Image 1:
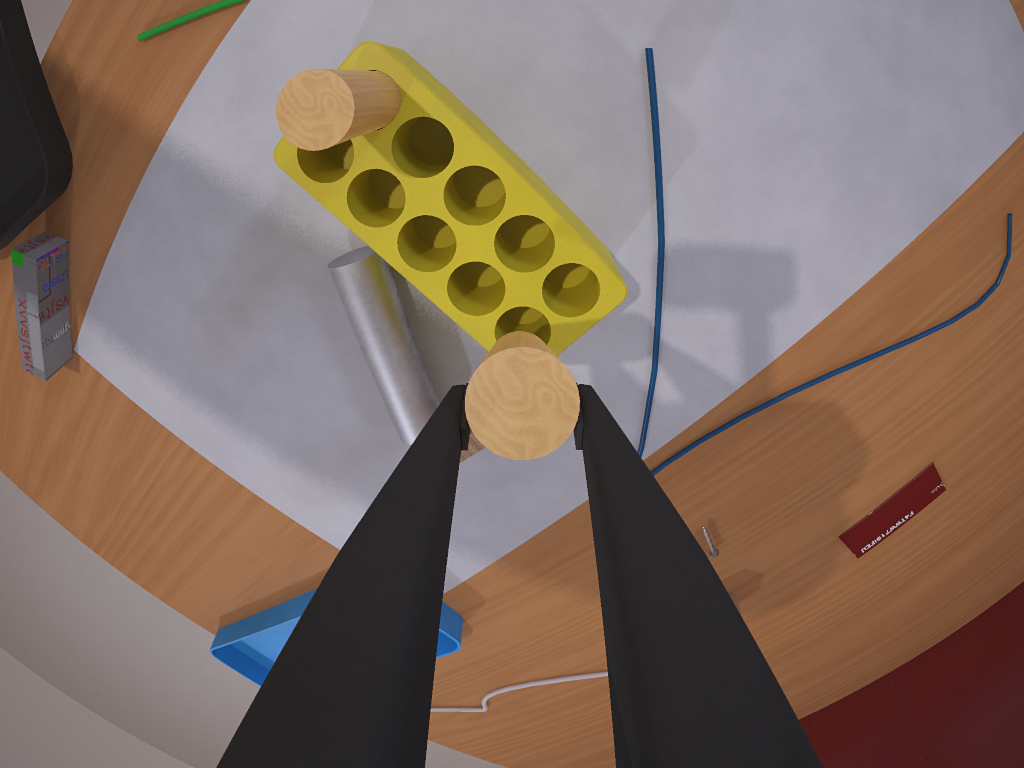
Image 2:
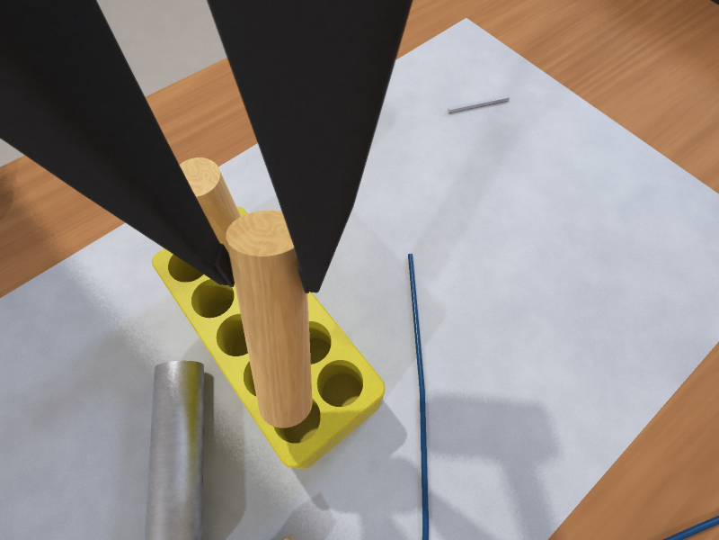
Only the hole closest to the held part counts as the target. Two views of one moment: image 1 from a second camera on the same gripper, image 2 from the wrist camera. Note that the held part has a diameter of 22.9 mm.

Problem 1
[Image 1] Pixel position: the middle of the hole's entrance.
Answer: [522, 332]
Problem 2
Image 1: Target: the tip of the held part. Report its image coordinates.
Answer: [519, 362]
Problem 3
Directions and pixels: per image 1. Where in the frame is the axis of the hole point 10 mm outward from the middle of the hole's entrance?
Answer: [522, 343]
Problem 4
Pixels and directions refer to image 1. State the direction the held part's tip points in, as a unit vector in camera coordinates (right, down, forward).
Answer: [0.01, -0.13, 0.99]
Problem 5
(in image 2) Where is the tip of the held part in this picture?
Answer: [285, 403]
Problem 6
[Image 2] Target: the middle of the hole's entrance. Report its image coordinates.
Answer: [296, 417]
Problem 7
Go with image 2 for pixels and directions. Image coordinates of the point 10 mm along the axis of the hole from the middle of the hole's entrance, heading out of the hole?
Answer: [293, 415]
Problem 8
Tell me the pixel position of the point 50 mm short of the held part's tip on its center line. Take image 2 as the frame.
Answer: [276, 325]
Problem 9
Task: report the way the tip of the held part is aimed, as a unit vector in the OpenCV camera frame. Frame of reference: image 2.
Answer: [-0.05, 0.76, 0.65]
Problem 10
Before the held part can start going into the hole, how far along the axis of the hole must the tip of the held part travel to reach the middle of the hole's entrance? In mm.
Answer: 29.8 mm
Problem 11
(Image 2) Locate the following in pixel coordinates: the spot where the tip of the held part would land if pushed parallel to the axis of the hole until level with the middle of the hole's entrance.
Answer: [295, 412]
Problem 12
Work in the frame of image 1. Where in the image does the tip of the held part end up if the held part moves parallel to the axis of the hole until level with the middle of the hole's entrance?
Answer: [520, 327]
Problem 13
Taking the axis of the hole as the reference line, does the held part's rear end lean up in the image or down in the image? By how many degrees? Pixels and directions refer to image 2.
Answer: Up, 24°
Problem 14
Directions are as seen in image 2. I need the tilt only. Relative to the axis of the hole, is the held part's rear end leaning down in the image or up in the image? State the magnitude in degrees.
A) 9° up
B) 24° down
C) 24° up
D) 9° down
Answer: C
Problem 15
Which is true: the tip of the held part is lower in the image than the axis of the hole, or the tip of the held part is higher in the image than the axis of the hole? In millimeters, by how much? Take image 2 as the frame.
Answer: Higher, 2.5 mm
